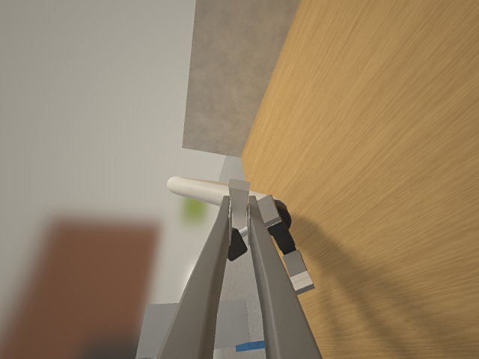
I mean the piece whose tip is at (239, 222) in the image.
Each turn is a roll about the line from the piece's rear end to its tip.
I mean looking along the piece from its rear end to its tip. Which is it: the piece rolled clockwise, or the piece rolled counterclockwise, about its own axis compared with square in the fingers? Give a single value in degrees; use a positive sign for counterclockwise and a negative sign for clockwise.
-11

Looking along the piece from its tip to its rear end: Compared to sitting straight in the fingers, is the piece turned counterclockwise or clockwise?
counterclockwise

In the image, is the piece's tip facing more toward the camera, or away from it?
away
